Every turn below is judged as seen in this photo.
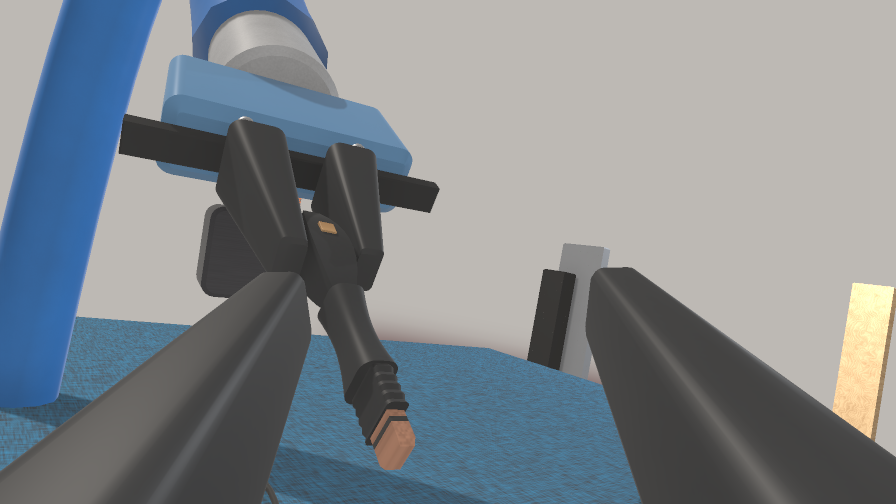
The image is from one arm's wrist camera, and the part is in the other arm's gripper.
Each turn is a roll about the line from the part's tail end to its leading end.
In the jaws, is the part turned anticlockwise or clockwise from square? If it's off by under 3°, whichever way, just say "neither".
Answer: clockwise

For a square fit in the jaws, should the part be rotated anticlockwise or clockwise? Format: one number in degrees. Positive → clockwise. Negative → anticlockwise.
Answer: -5

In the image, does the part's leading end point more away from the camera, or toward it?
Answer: toward
